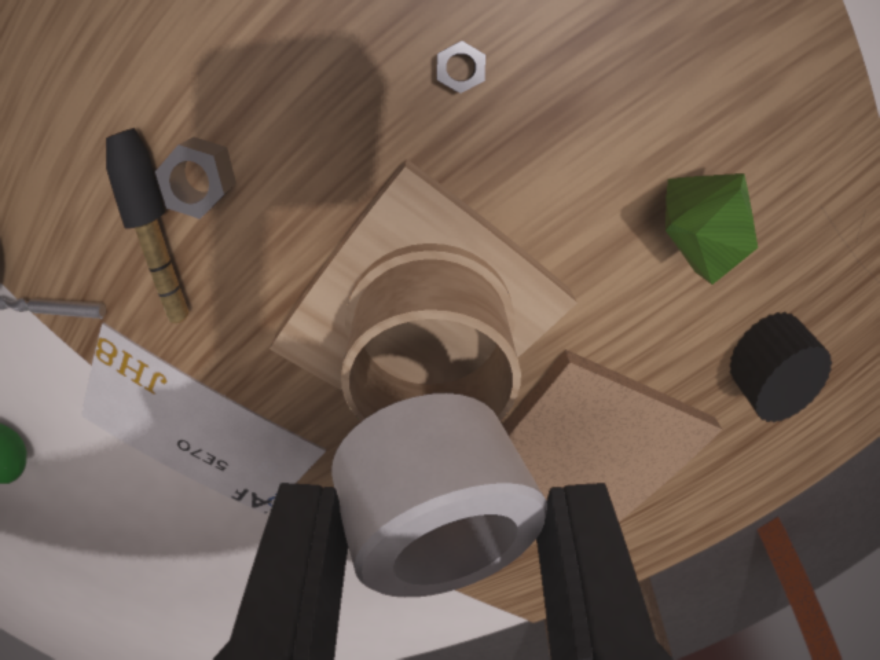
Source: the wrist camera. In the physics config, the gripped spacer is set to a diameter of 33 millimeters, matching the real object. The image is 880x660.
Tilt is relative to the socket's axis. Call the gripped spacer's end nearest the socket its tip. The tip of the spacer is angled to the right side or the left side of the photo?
It is angled to the left side.
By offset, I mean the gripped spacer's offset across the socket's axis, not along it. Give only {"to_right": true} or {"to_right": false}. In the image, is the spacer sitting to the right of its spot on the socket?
{"to_right": false}
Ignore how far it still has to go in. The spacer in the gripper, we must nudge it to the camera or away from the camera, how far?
To the camera, 4 mm.
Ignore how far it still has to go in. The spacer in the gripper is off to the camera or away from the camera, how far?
Away from the camera, 4 mm.
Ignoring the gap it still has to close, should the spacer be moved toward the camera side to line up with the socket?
Yes
